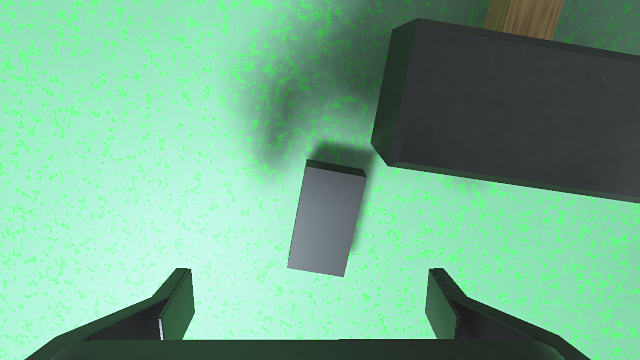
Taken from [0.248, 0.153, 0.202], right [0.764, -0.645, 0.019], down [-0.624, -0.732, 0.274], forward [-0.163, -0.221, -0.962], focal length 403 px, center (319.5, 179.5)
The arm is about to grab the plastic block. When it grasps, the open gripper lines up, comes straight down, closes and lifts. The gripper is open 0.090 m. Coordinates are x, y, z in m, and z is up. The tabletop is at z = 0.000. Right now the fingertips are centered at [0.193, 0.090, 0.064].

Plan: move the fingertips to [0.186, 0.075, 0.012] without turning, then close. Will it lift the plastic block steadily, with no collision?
Yes
